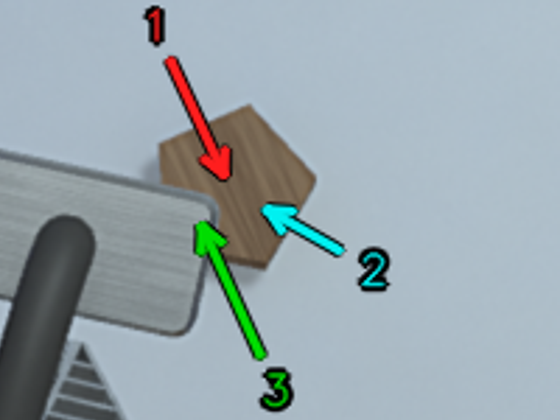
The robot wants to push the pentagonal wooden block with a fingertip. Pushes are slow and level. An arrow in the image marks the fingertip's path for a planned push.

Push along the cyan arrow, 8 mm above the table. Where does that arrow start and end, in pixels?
From (339, 250) to (267, 210)

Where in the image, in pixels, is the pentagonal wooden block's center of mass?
(231, 190)

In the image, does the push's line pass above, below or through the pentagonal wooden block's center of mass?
Through it

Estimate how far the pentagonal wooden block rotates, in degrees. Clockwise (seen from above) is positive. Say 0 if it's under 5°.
0
